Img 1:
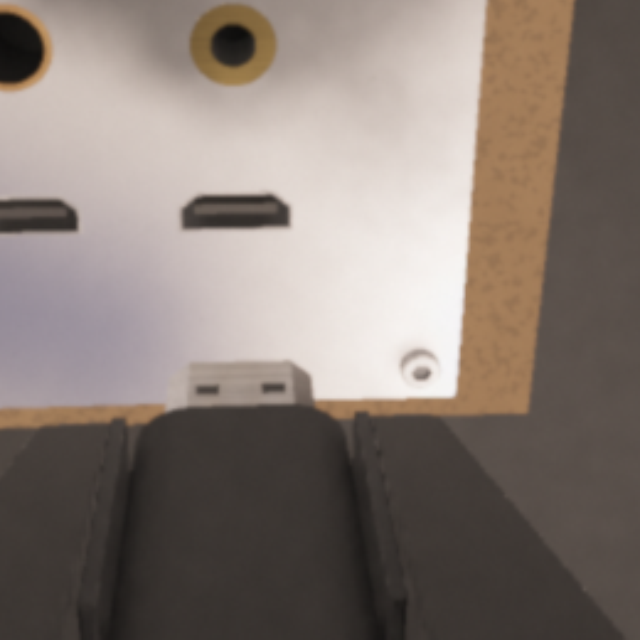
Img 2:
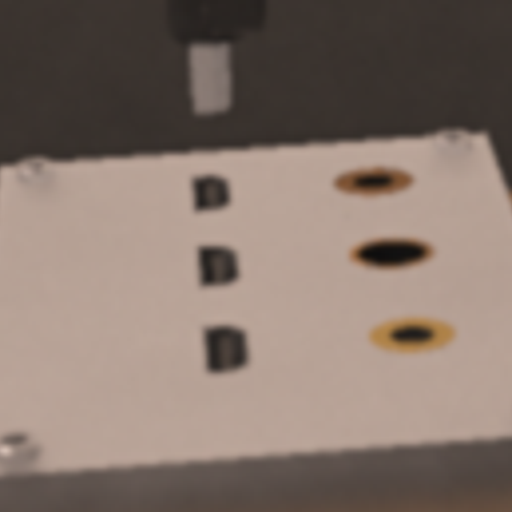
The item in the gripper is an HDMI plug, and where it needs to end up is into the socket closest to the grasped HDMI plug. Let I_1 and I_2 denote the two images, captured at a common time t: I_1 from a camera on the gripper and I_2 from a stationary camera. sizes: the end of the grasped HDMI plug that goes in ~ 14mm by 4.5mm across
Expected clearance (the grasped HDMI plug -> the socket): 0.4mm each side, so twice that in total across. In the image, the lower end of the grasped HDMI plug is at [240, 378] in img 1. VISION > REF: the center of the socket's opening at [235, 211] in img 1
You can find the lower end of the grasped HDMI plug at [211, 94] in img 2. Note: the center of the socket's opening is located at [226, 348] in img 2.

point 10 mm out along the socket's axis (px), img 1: [236, 250]
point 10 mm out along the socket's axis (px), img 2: [222, 274]
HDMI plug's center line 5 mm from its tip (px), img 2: [209, 55]
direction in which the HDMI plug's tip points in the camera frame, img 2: [0.04, 0.96, 0.26]
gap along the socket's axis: 33.9 mm
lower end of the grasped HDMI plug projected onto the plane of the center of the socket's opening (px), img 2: [226, 349]
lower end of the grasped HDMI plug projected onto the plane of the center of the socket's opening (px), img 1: [238, 211]
